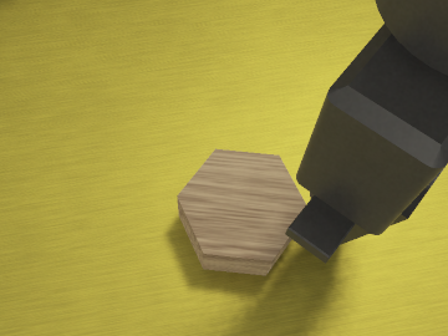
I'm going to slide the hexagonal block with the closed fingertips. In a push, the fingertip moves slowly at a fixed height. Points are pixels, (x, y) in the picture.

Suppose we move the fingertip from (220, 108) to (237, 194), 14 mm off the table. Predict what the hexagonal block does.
It slides along with almost no turn.
